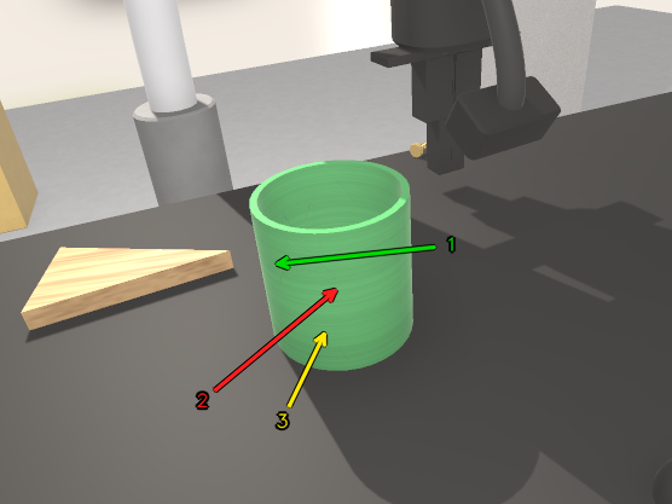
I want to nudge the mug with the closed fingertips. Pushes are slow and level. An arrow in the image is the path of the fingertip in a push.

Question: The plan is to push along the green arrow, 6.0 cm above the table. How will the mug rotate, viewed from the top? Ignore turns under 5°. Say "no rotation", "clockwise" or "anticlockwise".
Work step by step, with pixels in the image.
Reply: The push goes from [434, 247] to [277, 263].
In the image, it goes mostly left.
The center of mass is at [339, 263]. Projected to the push's height, it's at [334, 216].
The push's line passes below the center of mass.
Pushing left, below the center of mass, turns it clockwise.
Answer: clockwise
